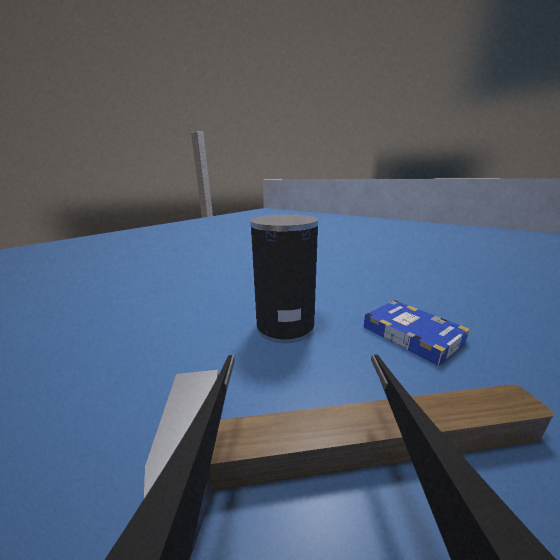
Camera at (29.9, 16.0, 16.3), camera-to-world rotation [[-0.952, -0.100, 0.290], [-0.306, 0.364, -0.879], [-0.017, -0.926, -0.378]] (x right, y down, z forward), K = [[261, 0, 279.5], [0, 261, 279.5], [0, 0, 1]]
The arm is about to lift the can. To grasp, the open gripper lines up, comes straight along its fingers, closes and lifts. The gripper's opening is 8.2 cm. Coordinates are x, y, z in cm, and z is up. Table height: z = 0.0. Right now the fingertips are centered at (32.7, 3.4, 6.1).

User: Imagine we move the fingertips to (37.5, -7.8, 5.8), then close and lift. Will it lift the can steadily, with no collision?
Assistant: Yes

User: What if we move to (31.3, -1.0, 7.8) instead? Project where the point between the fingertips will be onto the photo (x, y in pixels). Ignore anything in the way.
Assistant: (336, 302)

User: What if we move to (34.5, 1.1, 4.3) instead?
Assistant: (285, 352)

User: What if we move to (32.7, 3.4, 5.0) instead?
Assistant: (302, 371)

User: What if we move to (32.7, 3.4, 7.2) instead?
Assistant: (302, 342)
